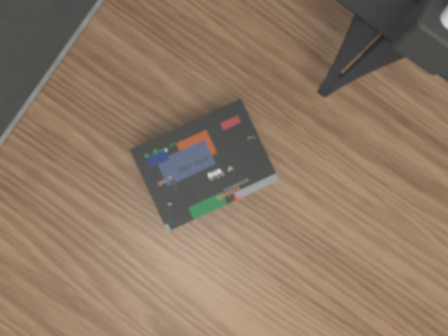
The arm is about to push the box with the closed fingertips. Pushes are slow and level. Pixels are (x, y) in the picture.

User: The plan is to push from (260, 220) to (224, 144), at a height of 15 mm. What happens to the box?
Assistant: It slides, and turns counterclockwise by about 50° (seen from above).
